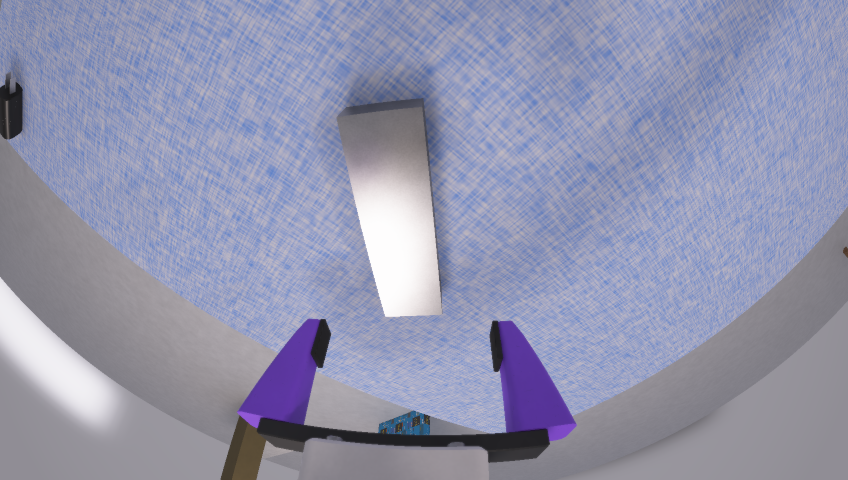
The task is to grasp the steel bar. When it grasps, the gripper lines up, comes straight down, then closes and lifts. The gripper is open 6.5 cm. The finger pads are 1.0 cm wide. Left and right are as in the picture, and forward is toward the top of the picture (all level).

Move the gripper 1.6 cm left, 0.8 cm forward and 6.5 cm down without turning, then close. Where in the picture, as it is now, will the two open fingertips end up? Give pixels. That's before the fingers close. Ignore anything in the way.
[326, 220] and [446, 218]

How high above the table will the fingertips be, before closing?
0.7 cm

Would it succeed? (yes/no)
yes

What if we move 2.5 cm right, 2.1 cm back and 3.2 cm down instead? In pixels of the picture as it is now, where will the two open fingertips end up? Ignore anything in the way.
[398, 303] and [524, 301]

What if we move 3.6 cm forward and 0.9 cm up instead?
[300, 277] and [510, 278]

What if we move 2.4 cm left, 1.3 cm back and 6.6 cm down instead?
[320, 247] and [430, 246]

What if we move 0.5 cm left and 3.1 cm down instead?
[333, 273] and [471, 273]

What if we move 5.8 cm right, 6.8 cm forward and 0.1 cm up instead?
[498, 174] and [686, 185]

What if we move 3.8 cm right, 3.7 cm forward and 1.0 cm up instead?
[421, 282] and [621, 276]
